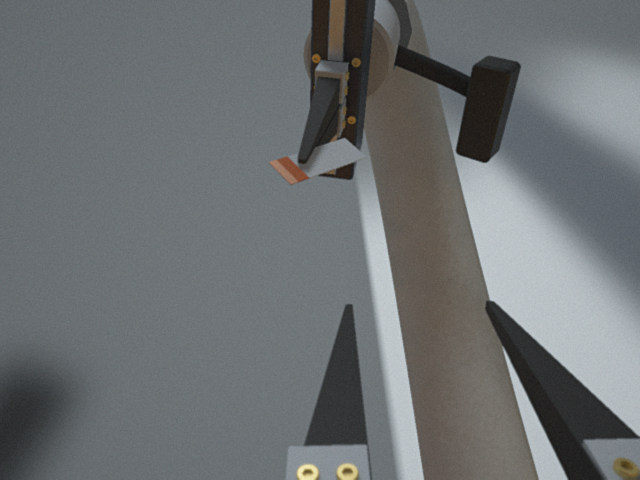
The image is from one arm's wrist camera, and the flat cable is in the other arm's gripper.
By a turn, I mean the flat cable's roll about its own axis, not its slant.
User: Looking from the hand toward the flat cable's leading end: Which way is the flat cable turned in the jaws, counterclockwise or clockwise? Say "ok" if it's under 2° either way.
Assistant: counterclockwise
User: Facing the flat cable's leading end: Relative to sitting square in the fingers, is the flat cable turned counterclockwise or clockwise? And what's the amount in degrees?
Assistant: 12° clockwise
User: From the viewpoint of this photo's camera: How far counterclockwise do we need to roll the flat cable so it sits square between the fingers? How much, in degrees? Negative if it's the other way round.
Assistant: 12
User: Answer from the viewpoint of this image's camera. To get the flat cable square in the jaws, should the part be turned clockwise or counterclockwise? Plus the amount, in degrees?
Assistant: 12° counterclockwise
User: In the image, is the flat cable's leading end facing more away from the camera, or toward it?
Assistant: toward
